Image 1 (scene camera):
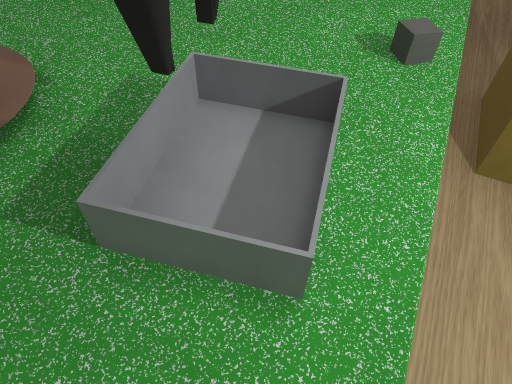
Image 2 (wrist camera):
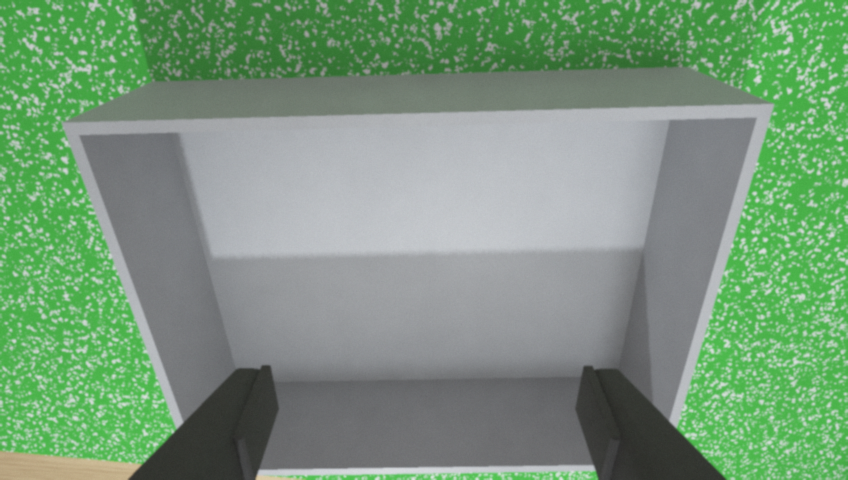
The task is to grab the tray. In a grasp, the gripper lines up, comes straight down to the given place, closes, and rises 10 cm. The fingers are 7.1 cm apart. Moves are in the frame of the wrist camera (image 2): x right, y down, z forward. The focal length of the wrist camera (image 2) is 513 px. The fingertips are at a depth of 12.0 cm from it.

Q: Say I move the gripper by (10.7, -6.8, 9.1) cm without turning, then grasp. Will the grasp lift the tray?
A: Yes.

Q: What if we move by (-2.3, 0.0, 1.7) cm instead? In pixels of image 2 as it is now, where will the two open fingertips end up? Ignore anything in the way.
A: (209, 368) and (473, 368)

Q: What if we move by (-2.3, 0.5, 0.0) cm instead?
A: (175, 407) and (478, 407)
